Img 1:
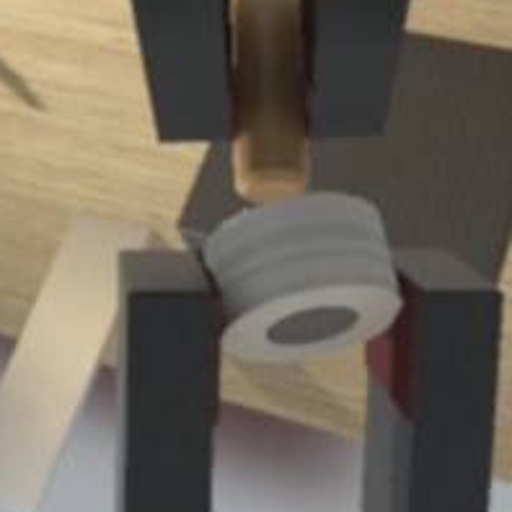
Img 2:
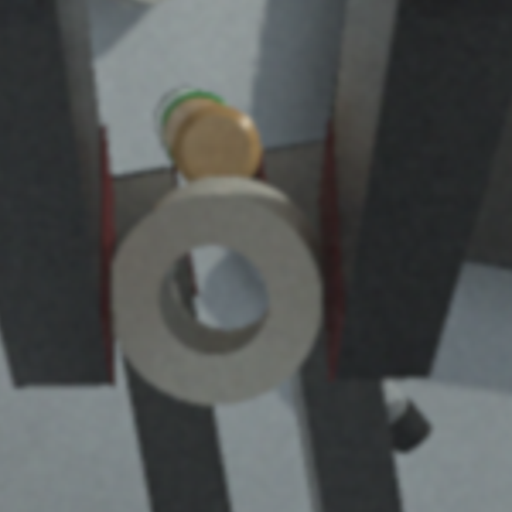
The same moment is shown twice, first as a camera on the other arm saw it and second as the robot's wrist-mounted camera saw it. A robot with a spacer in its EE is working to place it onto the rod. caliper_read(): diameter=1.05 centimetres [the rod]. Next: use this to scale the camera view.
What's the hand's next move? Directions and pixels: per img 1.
Tilt the spacer's back end 9.4 degrees left and 3.0 degrees away from the camera, pivoting on its leading end. Move the spacer 2 mm left and 14 mm away from the camera. Then slide it straight on.
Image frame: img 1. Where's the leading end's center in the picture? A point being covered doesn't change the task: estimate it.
(291, 235)
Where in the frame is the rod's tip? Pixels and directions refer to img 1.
(272, 192)
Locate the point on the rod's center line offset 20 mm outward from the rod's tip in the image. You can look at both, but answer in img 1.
(278, 328)
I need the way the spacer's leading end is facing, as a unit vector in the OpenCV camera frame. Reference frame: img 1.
[-0.19, -0.87, 0.45]
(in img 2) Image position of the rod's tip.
(217, 149)
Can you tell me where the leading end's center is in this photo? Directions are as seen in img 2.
(226, 277)
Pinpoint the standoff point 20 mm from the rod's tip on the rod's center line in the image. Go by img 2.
(225, 157)
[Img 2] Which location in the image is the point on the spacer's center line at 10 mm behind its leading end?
(216, 296)
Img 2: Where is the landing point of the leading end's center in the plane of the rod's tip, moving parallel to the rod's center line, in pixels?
(221, 266)
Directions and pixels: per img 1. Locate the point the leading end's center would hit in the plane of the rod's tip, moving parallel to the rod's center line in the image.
(287, 149)
